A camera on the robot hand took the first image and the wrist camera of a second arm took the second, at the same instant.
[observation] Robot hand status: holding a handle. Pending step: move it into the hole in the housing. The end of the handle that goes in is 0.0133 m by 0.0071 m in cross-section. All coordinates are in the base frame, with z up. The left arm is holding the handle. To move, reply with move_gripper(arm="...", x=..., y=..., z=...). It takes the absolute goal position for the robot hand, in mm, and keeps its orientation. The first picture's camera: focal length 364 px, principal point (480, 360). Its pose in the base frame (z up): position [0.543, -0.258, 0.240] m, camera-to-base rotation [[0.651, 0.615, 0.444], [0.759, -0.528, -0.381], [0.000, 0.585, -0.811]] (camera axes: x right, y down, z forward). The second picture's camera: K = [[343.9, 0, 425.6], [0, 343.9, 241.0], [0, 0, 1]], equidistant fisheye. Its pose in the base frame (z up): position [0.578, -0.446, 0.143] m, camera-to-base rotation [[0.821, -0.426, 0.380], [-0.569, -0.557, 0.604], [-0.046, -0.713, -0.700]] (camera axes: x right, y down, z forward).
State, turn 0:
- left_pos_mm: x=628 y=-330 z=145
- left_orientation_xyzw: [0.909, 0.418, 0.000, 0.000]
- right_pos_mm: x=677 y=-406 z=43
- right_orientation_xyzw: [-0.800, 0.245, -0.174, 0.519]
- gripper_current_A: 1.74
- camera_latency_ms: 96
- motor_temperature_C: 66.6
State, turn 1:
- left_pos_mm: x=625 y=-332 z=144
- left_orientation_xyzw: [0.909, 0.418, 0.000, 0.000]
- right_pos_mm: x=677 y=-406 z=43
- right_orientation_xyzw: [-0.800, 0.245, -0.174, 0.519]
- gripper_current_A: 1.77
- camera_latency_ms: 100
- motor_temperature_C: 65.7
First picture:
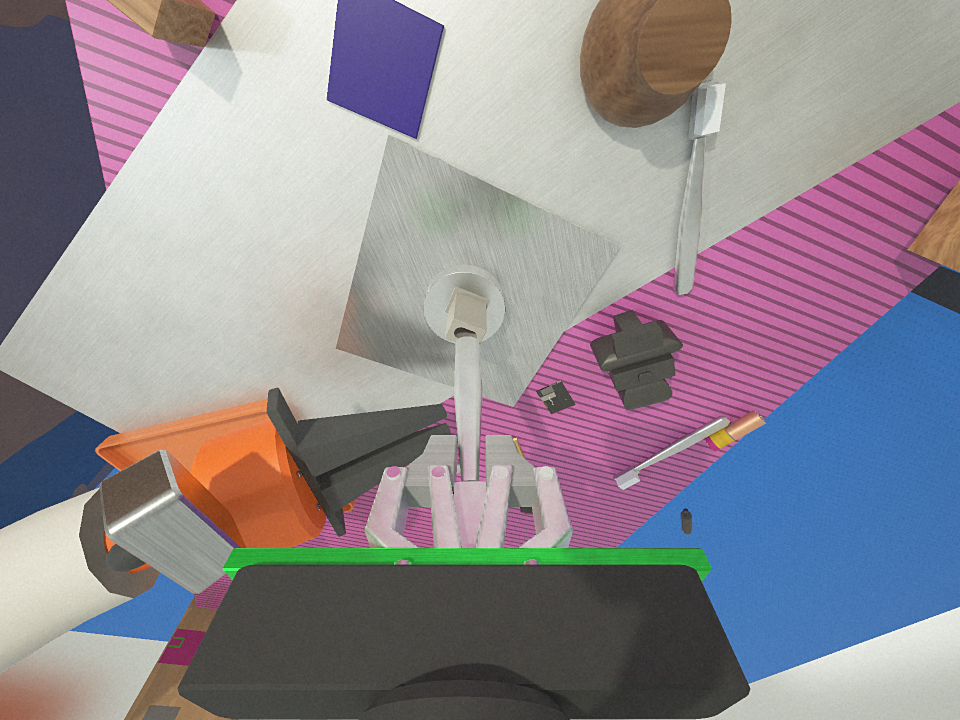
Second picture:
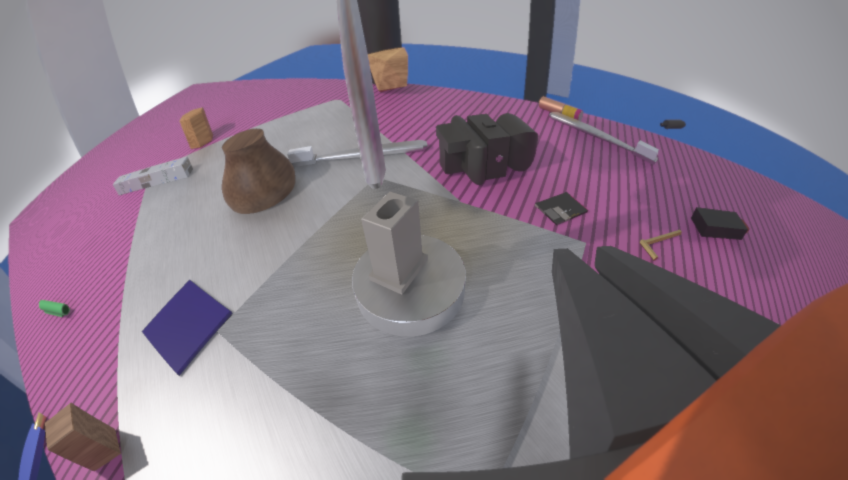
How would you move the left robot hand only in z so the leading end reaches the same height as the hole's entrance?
move_gripper(arm="left", x=625, y=-332, z=132)
